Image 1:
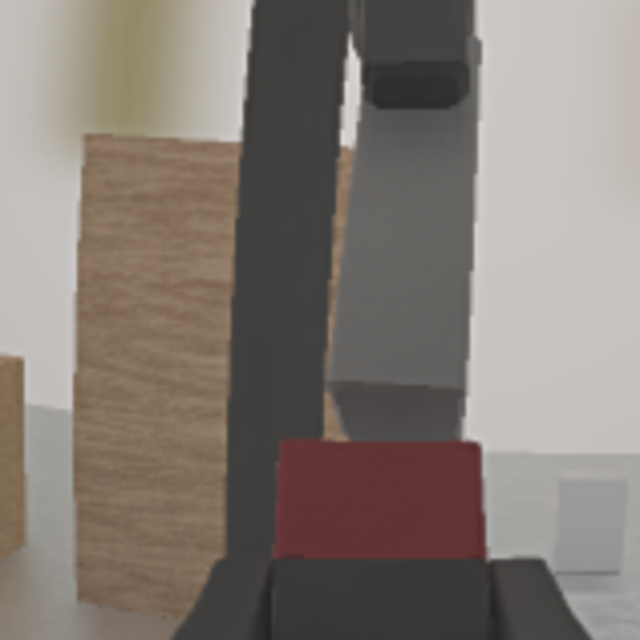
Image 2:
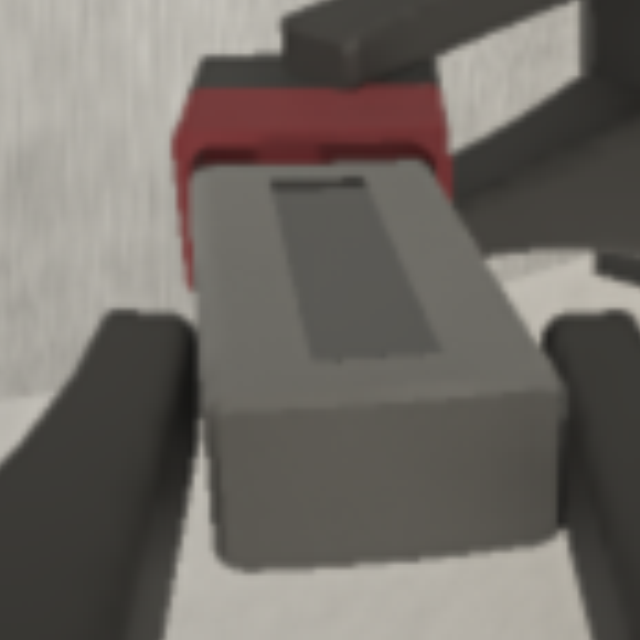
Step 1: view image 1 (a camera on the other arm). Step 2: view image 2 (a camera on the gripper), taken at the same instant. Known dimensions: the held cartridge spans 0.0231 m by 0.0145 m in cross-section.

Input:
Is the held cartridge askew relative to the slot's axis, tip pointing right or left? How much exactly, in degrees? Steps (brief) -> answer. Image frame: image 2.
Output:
Tip at [312, 231]
30 mm back along its center line: [355, 370]
If it were straight, that would be at [301, 400]
The difference has a component of 52.0 px right
At about 13.46 px/mm, that's 52.0 / 13.46 = 3.9 mm
Its rear end leans asin(3.9 / 30) = 7° that way, so its tip points left
So: 7° left
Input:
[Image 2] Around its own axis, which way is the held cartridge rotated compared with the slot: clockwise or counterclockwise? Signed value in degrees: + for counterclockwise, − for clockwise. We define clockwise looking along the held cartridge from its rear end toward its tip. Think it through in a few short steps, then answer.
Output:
Across its tip, its midline runs from [200, 233] to [423, 225]
Matched to the slot, that would run from [200, 238] to [423, 221]
So it's rolled about 3° clockwise
So: -3
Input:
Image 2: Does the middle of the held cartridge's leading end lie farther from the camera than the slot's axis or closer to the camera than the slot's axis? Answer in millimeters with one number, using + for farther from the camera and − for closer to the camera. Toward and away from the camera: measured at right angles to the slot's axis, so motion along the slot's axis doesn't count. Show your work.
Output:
Image 2: tip at [312, 231], slot at [315, 214]
Image 1: tip at [398, 422], slot at [380, 489]
Let g be the gap along the axis, d the offset away from image 2's camera, and s the offset to the right in image 2
s ≈ -0.1 mm
In image 2 it looks 1.7 mm out along the axis: 0.44 g + 0.9 d = 1.7
In image 1 it looks 7.6 mm out along the axis: 0.94 g - 0.04 d + 0.34 s = 7.6
Solving: g = 8.0 mm, d = -2.0 mm
So: -2.0
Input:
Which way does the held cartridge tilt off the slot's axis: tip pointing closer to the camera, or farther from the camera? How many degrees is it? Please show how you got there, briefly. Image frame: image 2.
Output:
If it were straight, the held cartridge would be seen about 27° from end-on
It's seen about 22° from end-on
Its rear end leans 27 - 22 = 5° closer to the camera, so its tip points farther from the camera
So: 5° farther
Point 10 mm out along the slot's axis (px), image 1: [380, 407]
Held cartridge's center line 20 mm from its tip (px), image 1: [411, 262]
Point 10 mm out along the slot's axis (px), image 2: [311, 258]
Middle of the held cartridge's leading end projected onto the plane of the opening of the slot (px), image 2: [315, 196]
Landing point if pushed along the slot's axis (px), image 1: [399, 489]
